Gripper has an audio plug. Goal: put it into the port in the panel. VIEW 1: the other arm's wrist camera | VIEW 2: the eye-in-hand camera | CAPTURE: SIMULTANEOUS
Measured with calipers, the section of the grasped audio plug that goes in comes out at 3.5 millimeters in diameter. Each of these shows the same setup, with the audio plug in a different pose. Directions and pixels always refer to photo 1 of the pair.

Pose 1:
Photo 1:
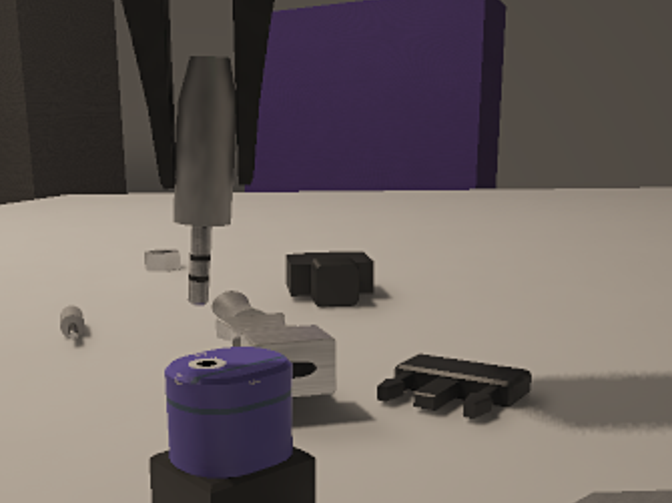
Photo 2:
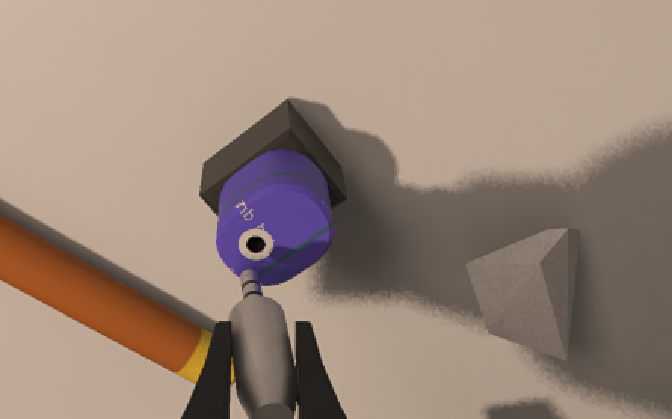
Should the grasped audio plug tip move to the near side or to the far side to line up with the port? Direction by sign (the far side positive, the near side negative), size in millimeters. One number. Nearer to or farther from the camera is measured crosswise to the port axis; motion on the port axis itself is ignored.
0.6
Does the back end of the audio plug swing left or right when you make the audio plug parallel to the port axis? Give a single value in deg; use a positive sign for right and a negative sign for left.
-5
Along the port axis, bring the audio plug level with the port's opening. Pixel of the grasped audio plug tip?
(200, 365)
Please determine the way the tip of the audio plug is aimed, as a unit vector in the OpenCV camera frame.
[-0.04, 0.95, 0.32]

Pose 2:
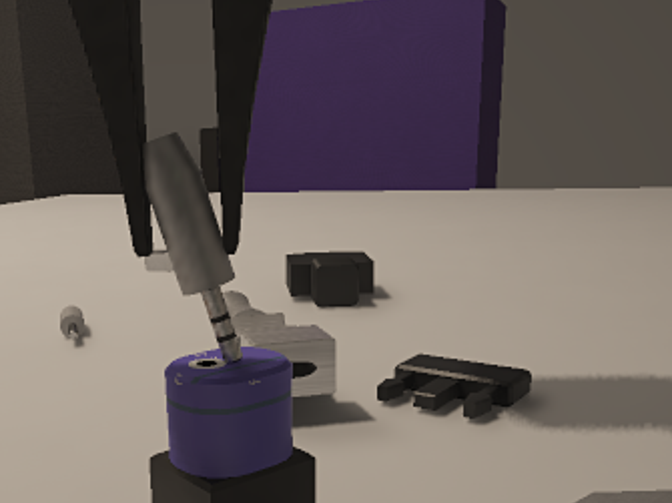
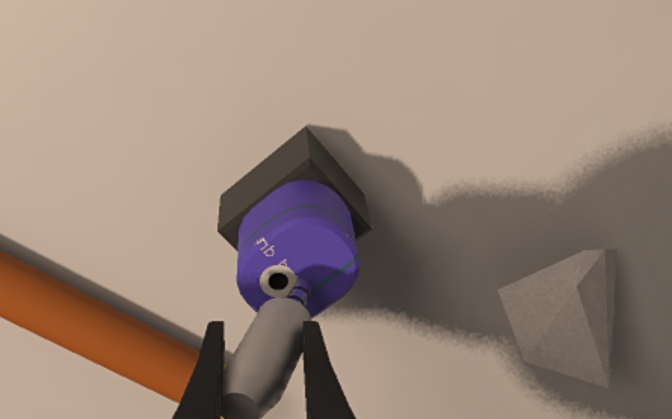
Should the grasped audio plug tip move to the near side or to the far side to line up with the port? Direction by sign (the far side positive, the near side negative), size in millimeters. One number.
0.7
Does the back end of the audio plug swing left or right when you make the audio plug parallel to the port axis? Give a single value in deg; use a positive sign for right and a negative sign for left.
16
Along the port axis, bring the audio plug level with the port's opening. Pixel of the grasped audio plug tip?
(234, 363)
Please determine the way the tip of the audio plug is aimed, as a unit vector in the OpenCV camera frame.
[0.32, 0.92, 0.22]

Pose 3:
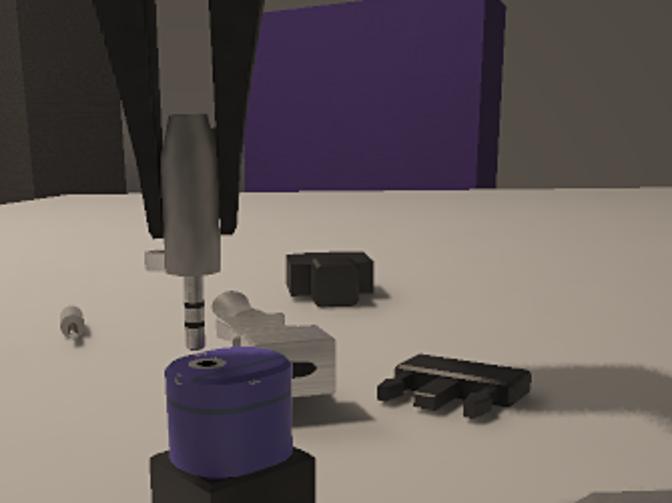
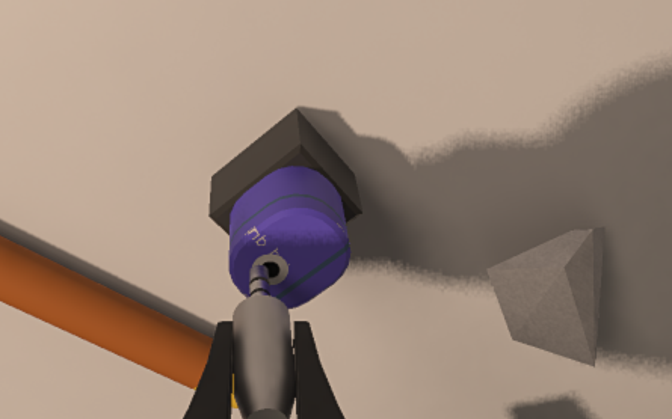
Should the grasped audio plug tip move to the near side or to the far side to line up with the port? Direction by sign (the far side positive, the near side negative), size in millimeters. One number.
-1.4
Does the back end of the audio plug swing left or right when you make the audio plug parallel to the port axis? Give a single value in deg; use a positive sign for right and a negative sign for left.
-1
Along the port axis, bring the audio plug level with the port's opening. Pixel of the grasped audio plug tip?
(196, 362)
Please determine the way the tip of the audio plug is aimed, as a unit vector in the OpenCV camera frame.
[0.03, 0.95, 0.31]

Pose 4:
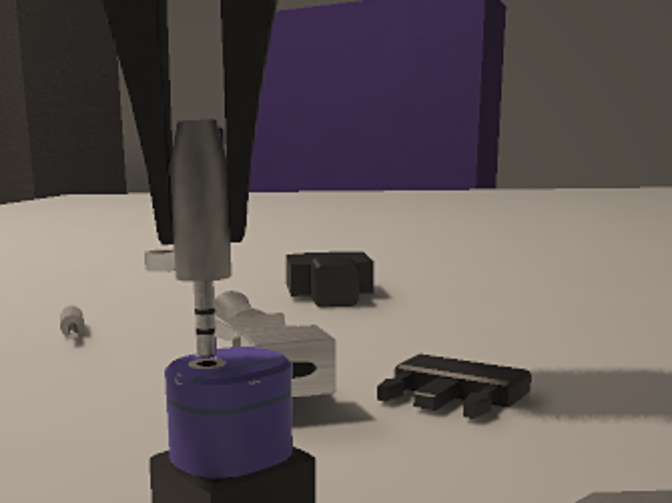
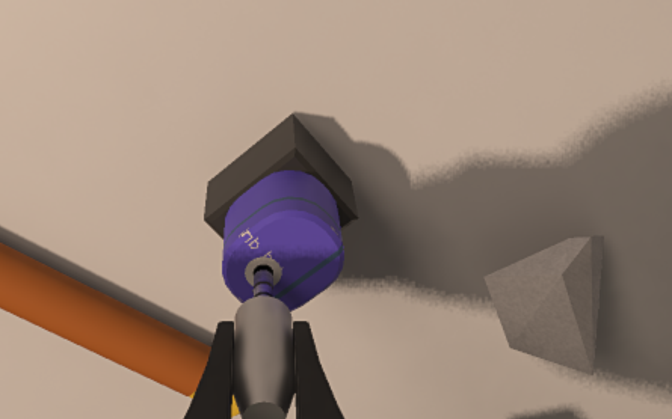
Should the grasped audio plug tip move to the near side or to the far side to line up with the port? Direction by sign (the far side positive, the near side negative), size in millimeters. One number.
0.0
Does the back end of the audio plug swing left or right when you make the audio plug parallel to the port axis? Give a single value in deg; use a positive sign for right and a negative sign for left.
0
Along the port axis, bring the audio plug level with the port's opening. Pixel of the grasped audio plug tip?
(207, 363)
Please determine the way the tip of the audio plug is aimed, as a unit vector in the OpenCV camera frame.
[0.05, 0.96, 0.27]

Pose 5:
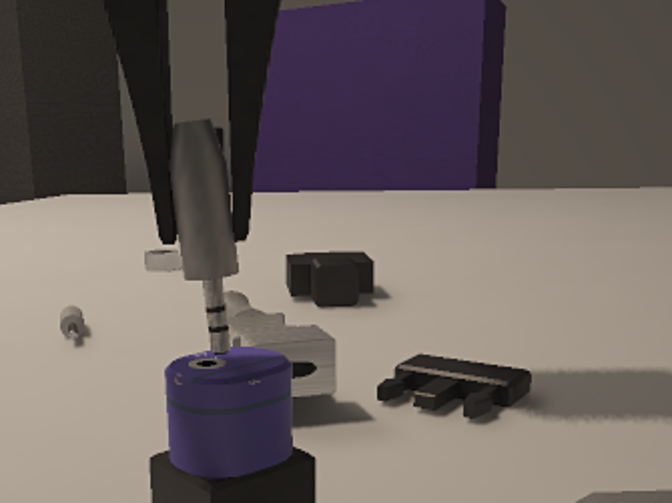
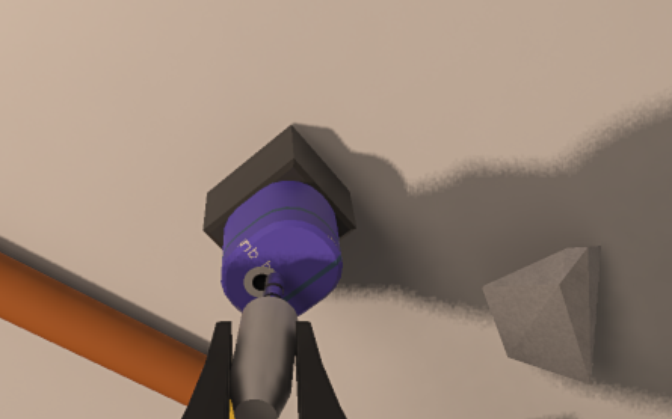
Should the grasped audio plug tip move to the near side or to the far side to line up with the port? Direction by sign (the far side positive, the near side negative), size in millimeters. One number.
-1.3
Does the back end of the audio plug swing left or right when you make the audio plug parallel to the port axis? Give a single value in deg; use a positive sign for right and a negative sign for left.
5
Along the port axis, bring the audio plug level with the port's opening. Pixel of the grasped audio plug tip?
(221, 361)
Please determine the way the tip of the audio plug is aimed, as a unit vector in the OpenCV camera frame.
[0.13, 0.96, 0.25]

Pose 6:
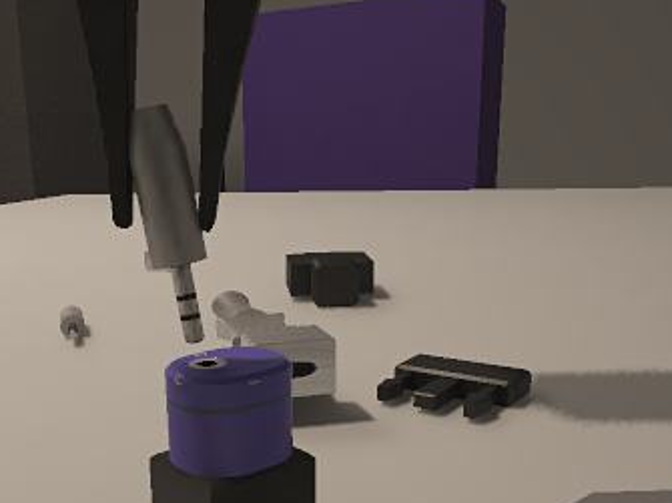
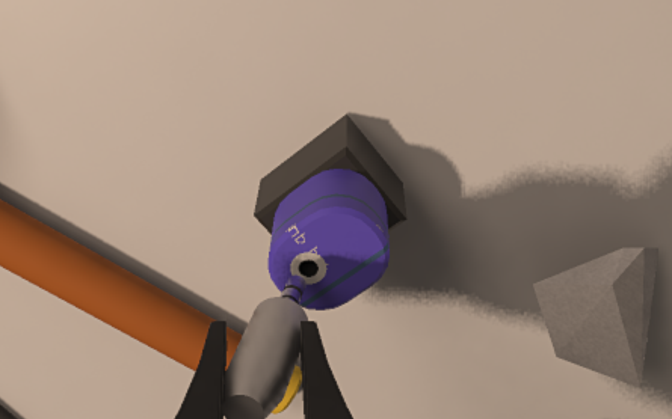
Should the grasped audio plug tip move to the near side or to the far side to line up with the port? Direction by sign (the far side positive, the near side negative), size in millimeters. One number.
0.4
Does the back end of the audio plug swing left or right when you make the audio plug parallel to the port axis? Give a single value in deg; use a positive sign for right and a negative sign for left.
8
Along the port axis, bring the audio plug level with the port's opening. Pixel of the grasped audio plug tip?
(196, 364)
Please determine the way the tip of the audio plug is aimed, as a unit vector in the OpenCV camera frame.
[0.19, 0.95, 0.23]
